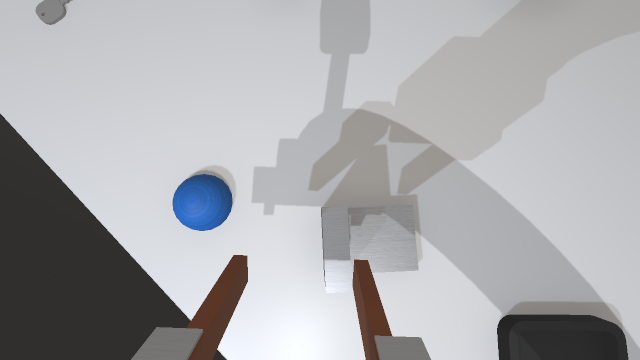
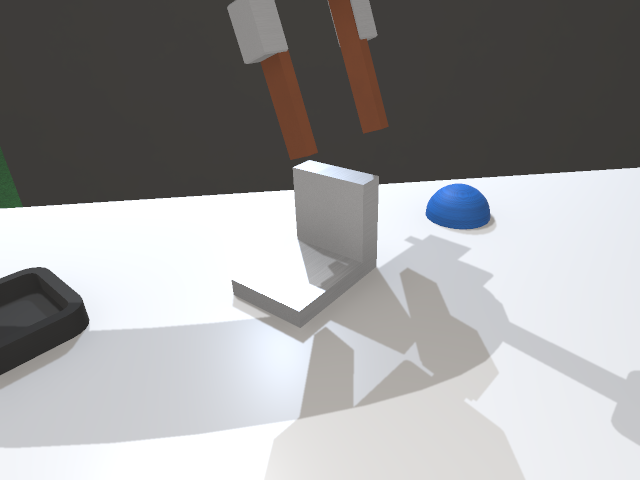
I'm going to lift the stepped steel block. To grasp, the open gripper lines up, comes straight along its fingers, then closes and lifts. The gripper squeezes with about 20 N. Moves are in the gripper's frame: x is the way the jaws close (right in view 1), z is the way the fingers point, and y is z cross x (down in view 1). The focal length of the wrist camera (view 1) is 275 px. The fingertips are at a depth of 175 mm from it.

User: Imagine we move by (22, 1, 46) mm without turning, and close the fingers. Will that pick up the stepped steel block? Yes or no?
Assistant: Yes

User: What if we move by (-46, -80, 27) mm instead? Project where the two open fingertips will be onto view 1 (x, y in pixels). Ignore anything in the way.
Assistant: (187, 135) and (287, 139)

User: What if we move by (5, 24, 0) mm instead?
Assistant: (255, 302) and (357, 306)

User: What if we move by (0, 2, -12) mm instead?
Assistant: (242, 282) and (355, 286)
